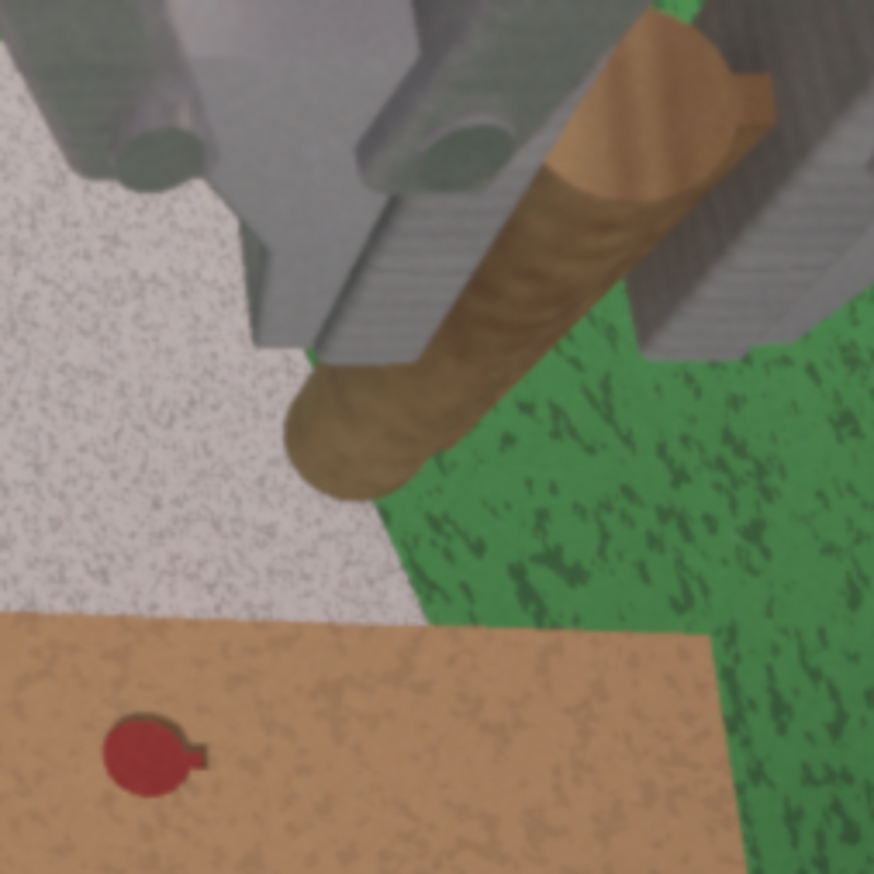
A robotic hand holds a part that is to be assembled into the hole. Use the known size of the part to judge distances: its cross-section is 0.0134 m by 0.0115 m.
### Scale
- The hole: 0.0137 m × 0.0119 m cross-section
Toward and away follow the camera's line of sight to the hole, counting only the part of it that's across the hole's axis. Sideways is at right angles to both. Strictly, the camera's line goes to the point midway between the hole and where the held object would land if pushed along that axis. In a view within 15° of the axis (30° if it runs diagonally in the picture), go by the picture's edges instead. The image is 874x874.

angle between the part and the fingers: 9 deg
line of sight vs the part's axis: 30 deg
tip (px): (354, 435)
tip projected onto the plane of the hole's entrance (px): (148, 768)
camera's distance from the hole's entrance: 20.2 cm
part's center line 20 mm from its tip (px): (454, 312)
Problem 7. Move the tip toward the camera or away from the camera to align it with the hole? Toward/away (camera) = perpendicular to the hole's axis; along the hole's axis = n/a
away
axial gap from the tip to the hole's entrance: 78 mm
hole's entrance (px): (147, 755)
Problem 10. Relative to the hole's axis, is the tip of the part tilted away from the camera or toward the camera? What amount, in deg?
8 deg away
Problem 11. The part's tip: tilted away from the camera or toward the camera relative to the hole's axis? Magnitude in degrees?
8 deg away
